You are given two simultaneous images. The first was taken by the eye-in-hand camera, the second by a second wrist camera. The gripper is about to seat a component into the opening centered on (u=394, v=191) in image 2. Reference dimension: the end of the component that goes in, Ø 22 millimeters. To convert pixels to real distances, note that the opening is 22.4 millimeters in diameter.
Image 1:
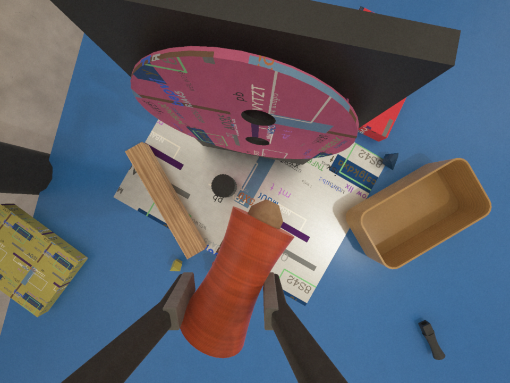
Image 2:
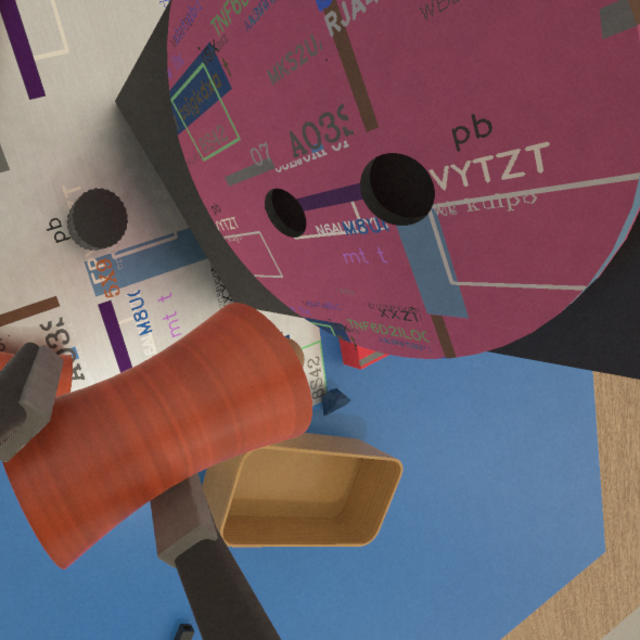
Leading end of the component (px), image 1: (272, 202)
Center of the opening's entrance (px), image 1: (258, 118)
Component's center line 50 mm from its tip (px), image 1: (236, 276)
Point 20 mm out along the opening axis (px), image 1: (252, 149)
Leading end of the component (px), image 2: (292, 352)
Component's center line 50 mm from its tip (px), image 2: (142, 429)
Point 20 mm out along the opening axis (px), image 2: (342, 234)
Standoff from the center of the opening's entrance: 0.0508 m
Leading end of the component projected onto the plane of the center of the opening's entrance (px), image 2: (421, 246)
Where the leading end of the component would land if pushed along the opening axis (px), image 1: (287, 122)

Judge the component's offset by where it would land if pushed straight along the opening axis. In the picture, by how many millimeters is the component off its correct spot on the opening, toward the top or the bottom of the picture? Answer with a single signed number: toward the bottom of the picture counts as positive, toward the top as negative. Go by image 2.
+17.1 mm

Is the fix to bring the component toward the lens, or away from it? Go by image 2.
Toward the lens, 7.2 mm.

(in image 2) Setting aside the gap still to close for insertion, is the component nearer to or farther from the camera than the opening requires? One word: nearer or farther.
farther

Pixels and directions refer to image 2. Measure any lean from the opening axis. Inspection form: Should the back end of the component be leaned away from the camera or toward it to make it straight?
The back end should be leaned 11° away from the camera.

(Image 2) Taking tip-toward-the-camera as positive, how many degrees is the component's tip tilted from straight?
-11 degrees

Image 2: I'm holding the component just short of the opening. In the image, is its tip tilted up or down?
Down

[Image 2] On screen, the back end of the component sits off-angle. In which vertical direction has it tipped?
Up
